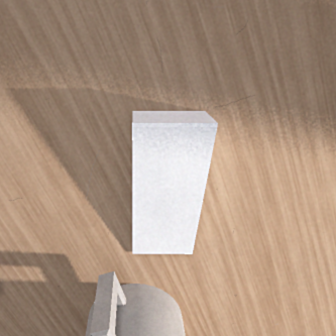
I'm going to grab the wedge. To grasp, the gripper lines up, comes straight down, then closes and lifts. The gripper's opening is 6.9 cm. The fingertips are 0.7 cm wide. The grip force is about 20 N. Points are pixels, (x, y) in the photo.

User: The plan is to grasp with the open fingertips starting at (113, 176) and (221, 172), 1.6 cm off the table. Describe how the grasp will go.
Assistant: It's held firmly, and lifts cleanly.
